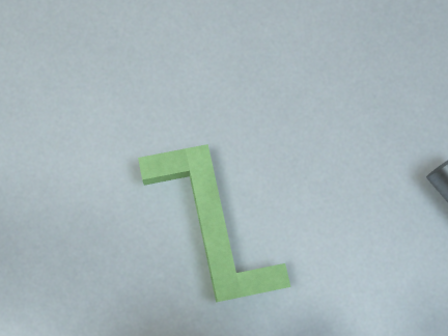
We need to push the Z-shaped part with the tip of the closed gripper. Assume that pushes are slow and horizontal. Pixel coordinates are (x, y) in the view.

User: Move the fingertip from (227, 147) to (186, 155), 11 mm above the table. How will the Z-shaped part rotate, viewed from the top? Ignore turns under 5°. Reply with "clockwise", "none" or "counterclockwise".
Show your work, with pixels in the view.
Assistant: In the view, it goes mostly left.
The center of mass is at (211, 222).
The push's line passes above the center of mass.
Pushing left, above the center of mass, turns it counterclockwise.
Answer: counterclockwise
